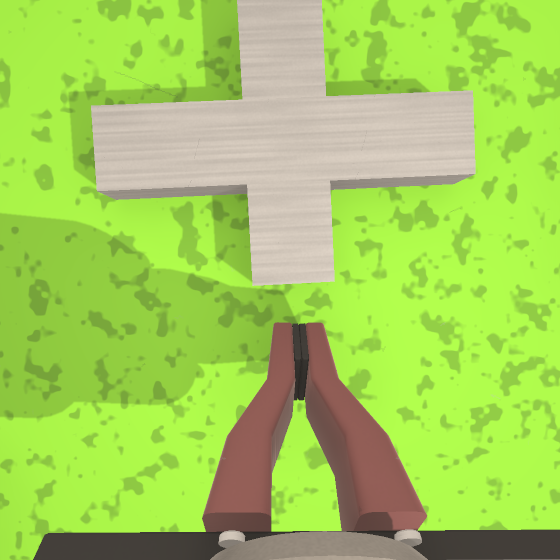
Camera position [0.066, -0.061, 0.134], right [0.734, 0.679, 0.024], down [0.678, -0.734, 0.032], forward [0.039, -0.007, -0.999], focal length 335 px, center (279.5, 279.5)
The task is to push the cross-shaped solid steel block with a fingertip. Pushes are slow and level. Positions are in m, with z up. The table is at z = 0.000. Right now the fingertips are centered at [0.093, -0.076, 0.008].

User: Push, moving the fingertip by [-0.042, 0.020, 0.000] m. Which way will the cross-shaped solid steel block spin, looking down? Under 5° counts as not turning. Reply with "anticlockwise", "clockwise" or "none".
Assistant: clockwise
